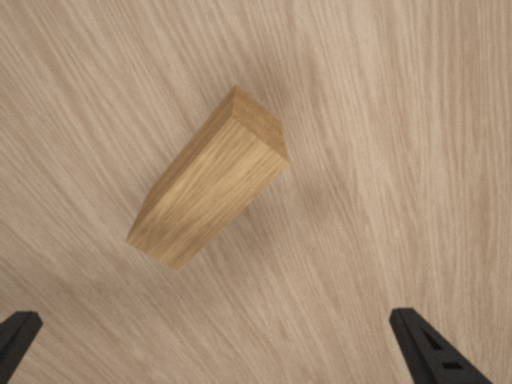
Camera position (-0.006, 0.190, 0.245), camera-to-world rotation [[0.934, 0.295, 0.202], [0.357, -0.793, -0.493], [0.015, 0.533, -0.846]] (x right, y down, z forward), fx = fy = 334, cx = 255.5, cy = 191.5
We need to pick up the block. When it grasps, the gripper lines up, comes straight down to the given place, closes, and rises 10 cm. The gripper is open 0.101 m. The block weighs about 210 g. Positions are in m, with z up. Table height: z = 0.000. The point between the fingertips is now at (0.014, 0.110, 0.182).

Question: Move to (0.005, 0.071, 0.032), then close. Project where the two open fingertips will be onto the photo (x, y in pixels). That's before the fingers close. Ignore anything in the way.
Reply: (136, 169) and (276, 169)

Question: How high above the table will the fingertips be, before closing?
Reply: 0.032 m

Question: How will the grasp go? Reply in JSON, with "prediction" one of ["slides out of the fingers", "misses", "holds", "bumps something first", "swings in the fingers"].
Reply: {"prediction": "holds"}

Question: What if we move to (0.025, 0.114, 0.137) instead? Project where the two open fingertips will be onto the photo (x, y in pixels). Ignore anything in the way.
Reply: (132, 221) and (379, 219)

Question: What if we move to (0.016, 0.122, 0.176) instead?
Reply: (63, 272) and (412, 270)
